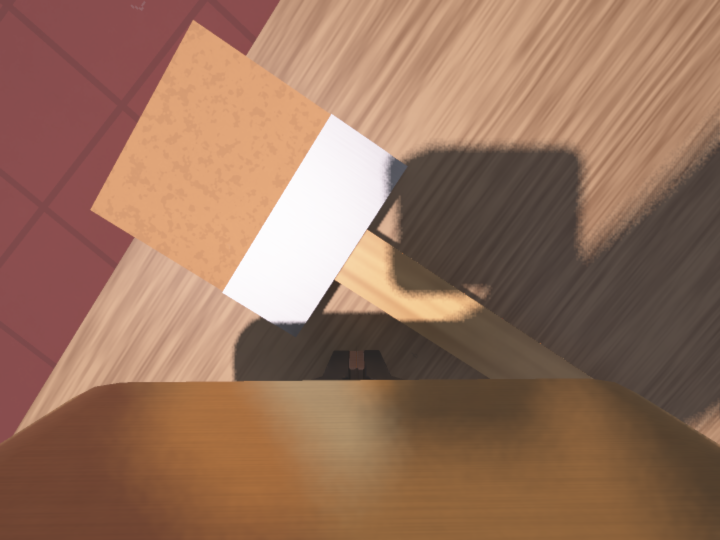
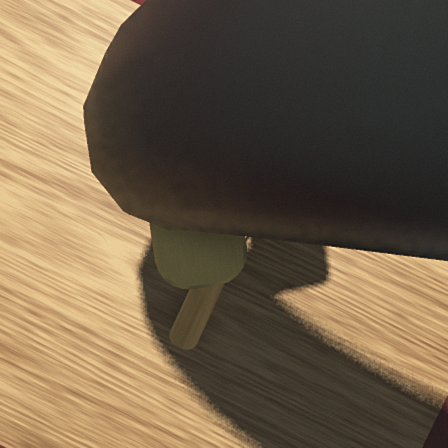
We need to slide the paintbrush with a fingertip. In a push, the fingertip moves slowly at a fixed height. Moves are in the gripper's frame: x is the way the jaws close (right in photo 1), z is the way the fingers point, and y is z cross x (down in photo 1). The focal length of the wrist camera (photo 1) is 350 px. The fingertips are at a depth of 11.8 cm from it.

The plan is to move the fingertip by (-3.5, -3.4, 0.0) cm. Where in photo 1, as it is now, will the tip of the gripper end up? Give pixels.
(247, 276)

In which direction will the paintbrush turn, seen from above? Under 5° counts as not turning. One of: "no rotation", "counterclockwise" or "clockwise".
clockwise

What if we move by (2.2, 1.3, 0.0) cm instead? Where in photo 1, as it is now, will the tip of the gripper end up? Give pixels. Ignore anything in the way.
(420, 408)

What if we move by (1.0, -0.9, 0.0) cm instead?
(385, 349)
